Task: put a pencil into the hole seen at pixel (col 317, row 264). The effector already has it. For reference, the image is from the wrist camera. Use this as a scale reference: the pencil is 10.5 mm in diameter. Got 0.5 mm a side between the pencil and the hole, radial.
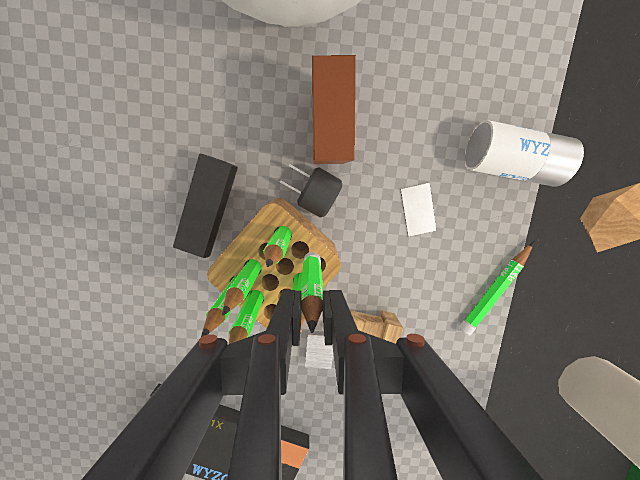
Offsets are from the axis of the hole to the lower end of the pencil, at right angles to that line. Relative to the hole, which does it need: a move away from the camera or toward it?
away

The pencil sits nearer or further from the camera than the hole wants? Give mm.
Nearer, 5.4 mm.

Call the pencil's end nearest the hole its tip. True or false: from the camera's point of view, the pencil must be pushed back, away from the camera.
True

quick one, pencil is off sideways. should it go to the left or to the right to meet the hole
to the right

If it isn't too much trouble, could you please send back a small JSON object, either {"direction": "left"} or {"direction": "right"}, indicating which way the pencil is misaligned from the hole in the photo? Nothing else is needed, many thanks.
{"direction": "left"}
